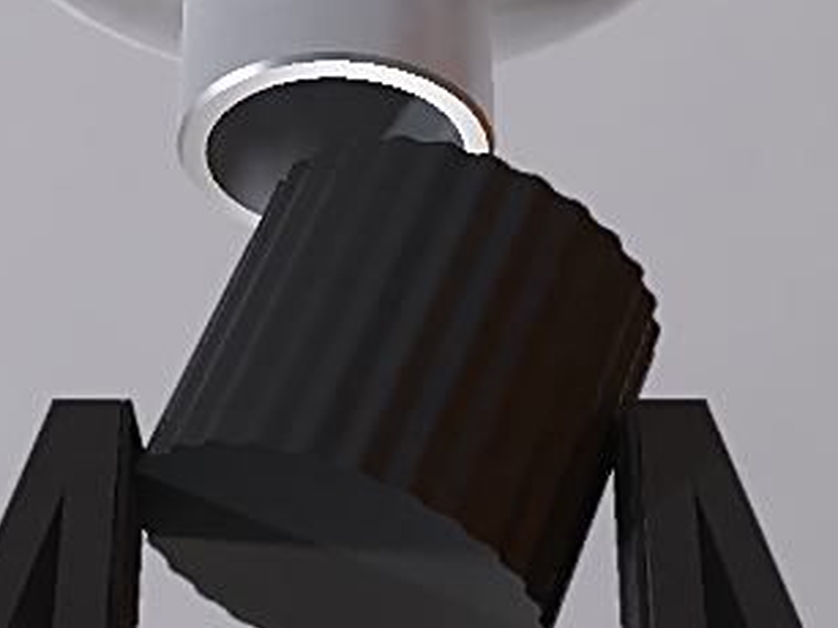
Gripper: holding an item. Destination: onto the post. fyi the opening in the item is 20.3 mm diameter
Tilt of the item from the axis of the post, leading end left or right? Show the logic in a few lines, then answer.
Leading end at [461, 282]
20 mm back along its center line: [341, 557]
If it were straight, that would be at [466, 588]
The difference has a component of 124.9 px left
At about 17.84 px/mm, that's 124.9 / 17.84 = 7.0 mm
Its rear end leans asin(7.0 / 20) = 20° that way, so its leading end points right
Final answer: Right
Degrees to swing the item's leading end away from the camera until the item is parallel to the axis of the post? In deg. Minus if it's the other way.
-5
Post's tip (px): [336, 158]
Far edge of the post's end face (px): [340, 245]
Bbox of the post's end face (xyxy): [177, 57, 494, 245]
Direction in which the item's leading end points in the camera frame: [0.35, -0.83, 0.43]
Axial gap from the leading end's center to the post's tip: 8.9 mm
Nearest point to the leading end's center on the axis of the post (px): [334, 281]
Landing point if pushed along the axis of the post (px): [458, 159]
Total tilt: 21°
